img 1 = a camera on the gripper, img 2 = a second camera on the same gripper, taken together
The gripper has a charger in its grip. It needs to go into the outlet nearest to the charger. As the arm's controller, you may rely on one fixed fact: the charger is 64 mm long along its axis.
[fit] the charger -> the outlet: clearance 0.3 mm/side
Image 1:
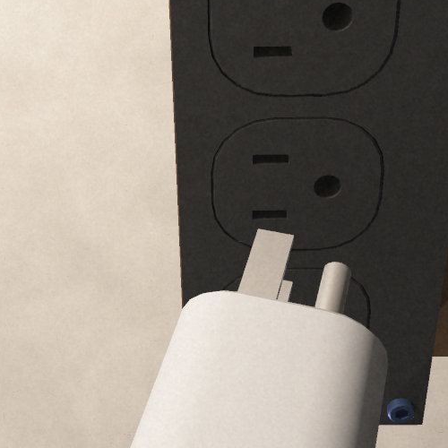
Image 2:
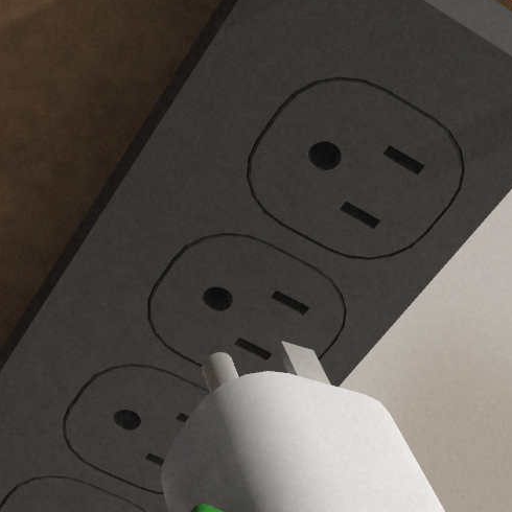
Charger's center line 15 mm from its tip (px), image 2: (274,436)
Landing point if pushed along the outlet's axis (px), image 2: (258,299)

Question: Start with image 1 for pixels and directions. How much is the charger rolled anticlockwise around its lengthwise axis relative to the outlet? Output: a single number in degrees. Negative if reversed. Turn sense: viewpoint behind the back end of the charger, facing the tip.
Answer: 0

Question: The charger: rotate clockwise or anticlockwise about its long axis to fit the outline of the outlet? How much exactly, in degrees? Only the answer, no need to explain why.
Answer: 0°

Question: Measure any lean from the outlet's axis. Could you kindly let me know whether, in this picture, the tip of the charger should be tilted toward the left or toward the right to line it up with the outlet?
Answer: The tip should be tilted toward the left.

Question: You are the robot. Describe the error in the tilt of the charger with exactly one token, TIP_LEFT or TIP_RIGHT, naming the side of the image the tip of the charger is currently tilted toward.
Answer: TIP_RIGHT
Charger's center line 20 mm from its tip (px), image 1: (279,358)
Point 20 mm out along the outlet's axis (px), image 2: (233,395)
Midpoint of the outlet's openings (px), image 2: (246,313)
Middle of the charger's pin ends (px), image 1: (304,262)
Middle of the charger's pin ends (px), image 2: (248,371)

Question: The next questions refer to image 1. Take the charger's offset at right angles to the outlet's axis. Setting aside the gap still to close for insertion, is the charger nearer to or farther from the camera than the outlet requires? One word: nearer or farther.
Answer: farther
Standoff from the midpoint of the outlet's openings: 18.1 mm
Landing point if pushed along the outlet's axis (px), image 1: (295,204)
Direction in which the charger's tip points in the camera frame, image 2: [-0.34, -0.43, 0.83]
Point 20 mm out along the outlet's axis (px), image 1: (307,251)
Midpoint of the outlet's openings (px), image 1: (297,187)

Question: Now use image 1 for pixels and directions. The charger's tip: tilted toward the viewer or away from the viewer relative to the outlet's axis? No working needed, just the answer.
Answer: Toward
